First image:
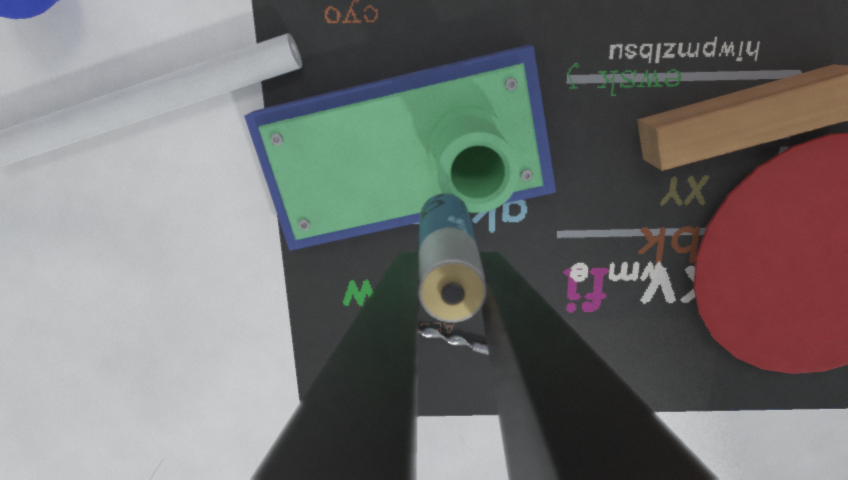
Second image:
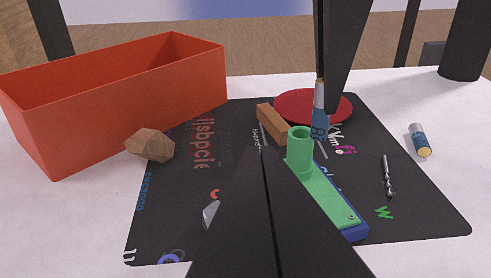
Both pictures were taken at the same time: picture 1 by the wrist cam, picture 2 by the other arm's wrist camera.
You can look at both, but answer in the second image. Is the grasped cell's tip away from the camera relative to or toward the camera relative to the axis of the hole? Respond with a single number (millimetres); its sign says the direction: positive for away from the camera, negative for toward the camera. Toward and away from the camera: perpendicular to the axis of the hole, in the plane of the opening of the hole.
-5.6
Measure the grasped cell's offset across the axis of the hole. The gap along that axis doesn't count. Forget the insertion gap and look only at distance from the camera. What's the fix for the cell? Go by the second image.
Move it away from the camera.
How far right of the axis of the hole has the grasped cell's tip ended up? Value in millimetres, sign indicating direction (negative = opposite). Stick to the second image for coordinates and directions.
14.7
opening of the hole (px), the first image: x=478, y=173
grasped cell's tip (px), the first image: x=444, y=216
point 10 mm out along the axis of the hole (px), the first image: x=481, y=182
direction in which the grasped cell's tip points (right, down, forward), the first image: [0.00, -0.35, 0.94]
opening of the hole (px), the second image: x=301, y=132
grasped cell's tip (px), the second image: x=318, y=136
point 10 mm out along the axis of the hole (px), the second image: x=302, y=122
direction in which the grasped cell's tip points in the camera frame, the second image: [0.02, 0.84, 0.55]
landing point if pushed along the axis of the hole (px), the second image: x=318, y=137
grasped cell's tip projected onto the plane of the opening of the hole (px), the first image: x=444, y=215
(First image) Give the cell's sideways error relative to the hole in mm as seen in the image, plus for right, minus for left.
-12.0 mm
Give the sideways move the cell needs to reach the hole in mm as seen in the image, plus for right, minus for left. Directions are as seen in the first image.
+12.0 mm
